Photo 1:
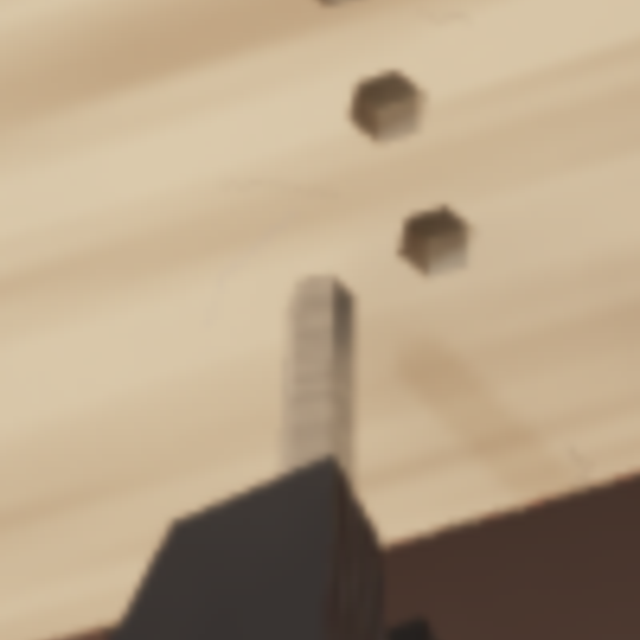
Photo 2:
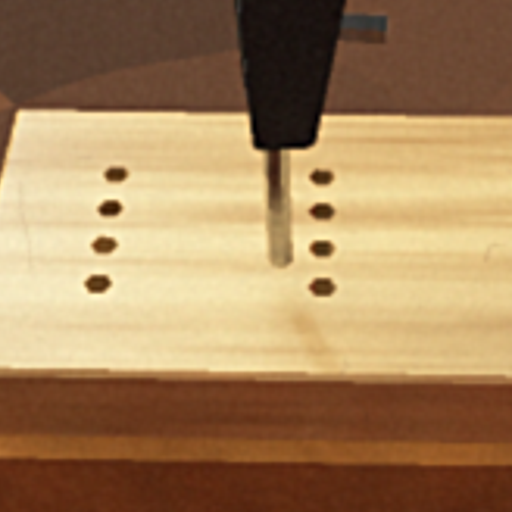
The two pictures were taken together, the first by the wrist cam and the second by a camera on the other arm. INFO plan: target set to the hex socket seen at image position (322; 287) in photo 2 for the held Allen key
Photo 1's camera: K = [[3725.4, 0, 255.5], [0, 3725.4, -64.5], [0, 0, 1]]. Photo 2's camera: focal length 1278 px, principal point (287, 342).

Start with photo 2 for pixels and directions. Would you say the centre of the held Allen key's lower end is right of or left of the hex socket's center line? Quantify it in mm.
5.1 mm left
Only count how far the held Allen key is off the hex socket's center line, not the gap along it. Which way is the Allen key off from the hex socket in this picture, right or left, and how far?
Left, 5.1 mm
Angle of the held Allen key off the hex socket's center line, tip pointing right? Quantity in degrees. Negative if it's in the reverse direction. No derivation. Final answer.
2
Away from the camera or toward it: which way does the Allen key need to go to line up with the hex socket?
toward
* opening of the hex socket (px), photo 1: (437, 242)
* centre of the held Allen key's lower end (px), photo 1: (321, 300)
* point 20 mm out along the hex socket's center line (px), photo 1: (457, 483)
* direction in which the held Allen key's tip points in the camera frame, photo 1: [0.03, -0.42, 0.91]
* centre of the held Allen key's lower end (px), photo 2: (280, 260)
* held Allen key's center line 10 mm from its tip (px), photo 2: (277, 198)
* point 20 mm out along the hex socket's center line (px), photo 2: (327, 157)
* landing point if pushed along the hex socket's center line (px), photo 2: (280, 282)
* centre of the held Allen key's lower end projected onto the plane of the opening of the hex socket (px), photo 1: (320, 260)
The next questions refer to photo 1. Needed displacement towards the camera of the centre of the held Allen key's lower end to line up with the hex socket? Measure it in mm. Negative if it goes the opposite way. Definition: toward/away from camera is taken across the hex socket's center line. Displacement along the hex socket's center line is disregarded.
0.6
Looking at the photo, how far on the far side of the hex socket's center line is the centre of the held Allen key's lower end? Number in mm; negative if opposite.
0.6
